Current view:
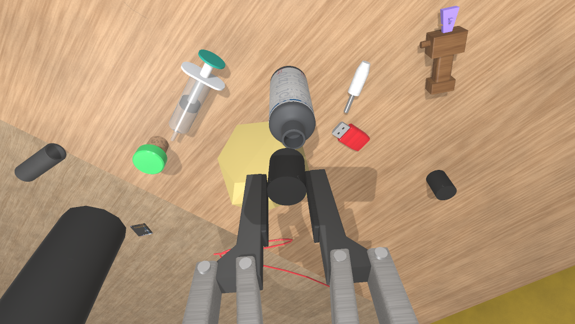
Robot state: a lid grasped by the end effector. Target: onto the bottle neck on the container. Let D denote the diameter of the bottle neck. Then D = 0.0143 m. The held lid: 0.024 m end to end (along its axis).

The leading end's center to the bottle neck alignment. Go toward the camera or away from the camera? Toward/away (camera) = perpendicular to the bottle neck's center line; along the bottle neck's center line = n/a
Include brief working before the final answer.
Leading end at [287, 162], bottle neck at [293, 140]
Gap along the axis ≈ 14.6 mm
Pushed straight on, it lands at [286, 147]
Its miss has a component of 6.5 px away from the camera
Scale that way ≈ 1.38 px/mm
Offset = 6.5 / 1.38 = 4.7 mm
So: toward
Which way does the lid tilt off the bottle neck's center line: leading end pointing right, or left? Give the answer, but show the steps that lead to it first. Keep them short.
Leading end at [287, 162]
20 mm back along its center line: [286, 186]
If it were straight, that would be at [288, 186]
The difference has a component of 1.6 px left
At about 1.97 px/mm, that's 1.6 / 1.97 = 0.8 mm
Its back end leans asin(0.8 / 20) = 2° that way, so its leading end points right
So: right
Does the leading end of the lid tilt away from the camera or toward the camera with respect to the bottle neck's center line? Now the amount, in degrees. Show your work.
If it were straight, the lid would be seen about 38° from end-on
It's seen about 37° from end-on
Its back end leans 38 - 37 = 1° toward the camera, so its leading end points away from the camera
So: away, 1°
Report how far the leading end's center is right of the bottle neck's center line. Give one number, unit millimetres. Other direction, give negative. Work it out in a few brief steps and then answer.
Leading end at [287, 162], bottle neck at [293, 140]
Gap along the axis ≈ 14.6 mm
Pushed straight on, it lands at [286, 147]
Its miss has a component of 7.9 px left
Scale that way ≈ 1.68 px/mm
Offset = 7.9 / 1.68 = 4.7 mm
So: -4.7
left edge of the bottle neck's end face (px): [281, 140]
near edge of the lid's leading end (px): [285, 147]
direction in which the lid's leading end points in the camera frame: [0.01, -0.61, 0.80]
